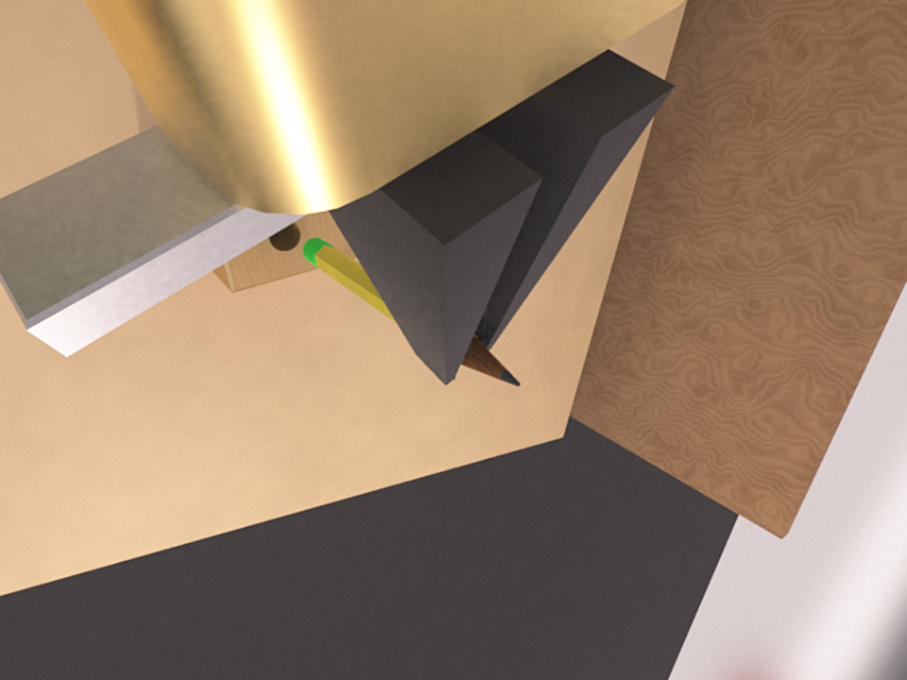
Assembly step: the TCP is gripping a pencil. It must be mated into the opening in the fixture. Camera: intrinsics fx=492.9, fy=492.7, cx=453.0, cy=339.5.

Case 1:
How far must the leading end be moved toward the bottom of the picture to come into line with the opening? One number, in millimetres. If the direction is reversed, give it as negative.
-2.8
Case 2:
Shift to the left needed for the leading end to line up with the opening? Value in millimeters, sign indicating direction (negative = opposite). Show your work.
Leading end at (313, 249), opening at (285, 235)
Gap along the axis ≈ 14.3 mm
Pushed straight in, it lands at (299, 239)
Its miss has a component of 13.5 px to the right
Scale that way ≈ 2.39 px/mm
Offset = 13.5 / 2.39 = 5.6 mm
Answer: +5.6
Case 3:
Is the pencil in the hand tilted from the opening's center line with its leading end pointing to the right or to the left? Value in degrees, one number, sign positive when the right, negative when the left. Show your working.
Leading end at (313, 249)
50 mm back along its center line: (379, 292)
If it were straight, that would be at (378, 292)
The difference has a component of 0.9 px to the right
At about 2.76 px/mm, that's 0.9 / 2.76 = 0.3 mm
Its rear end leans asin(0.3 / 50) = 0° that way
Answer: 0
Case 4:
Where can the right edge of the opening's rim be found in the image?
(300, 232)
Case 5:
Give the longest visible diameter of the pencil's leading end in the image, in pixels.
21 px
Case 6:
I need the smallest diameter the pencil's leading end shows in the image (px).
19 px
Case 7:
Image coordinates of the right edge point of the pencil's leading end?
(323, 246)
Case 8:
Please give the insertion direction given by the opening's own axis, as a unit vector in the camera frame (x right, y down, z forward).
[-0.61, -0.41, 0.67]
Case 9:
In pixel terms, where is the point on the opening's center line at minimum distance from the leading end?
(299, 245)
